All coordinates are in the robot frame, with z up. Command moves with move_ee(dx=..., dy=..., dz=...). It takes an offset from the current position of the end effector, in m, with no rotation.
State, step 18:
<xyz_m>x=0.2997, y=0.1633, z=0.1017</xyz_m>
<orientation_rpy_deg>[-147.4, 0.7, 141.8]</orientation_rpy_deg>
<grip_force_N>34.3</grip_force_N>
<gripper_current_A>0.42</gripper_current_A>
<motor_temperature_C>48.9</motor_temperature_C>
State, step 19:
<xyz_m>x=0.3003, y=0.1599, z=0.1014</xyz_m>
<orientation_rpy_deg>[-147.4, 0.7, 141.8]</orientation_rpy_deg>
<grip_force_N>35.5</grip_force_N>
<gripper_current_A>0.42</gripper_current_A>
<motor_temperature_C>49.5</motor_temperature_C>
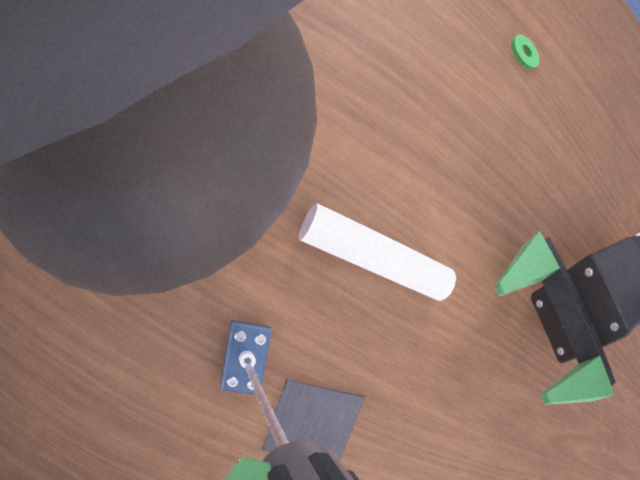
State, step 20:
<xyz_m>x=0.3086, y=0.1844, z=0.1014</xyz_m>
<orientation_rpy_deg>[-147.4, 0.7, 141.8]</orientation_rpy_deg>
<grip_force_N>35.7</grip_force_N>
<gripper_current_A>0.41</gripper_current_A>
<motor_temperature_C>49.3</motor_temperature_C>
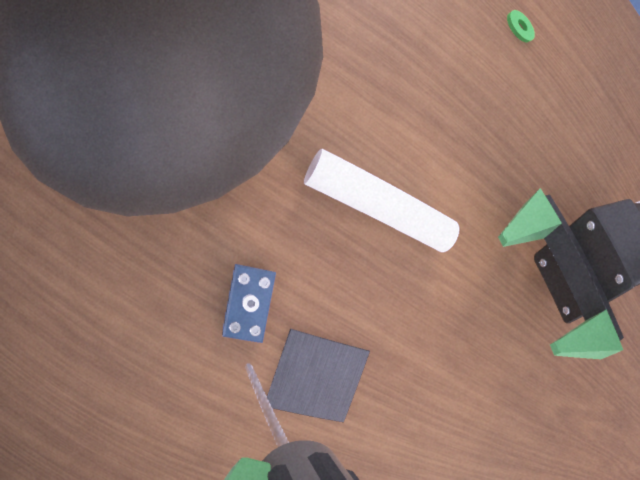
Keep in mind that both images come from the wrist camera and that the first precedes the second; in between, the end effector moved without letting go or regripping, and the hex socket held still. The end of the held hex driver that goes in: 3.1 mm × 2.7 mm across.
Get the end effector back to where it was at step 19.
move_ee(dx=-0.0083, dy=-0.0245, dz=0.0000)
